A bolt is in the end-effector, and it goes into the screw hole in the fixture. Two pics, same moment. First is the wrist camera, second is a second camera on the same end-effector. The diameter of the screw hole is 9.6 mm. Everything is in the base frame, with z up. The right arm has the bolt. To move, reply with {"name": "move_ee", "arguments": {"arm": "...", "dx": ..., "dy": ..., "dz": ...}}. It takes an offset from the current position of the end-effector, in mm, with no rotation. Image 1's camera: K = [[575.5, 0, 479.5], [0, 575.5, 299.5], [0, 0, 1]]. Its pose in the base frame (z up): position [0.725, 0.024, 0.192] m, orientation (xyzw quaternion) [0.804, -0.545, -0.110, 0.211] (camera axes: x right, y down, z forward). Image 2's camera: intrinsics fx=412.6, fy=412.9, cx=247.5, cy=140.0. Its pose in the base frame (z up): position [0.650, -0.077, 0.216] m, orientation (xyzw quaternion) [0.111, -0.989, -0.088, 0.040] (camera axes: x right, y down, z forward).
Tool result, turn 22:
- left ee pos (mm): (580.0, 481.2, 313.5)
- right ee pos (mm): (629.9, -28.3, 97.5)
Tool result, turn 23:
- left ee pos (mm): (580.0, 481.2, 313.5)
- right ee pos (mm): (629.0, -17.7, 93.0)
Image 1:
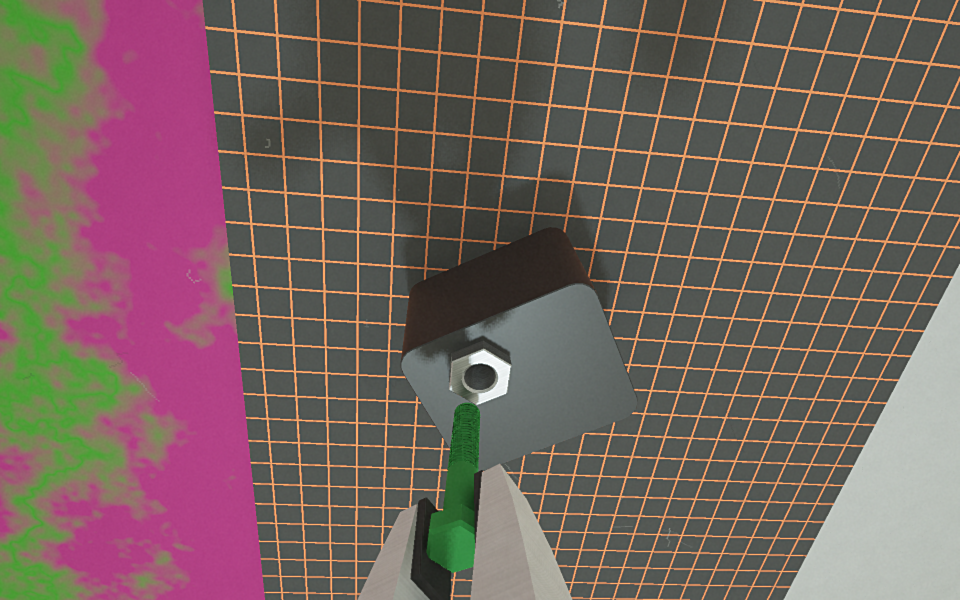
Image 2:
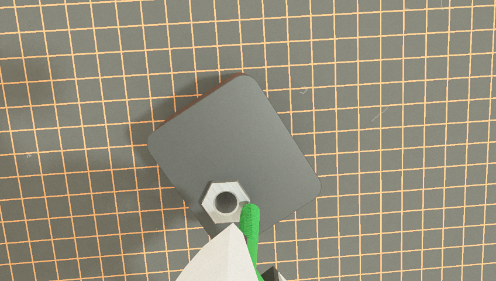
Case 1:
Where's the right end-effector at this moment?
(629.0, -17.7, 93.0)
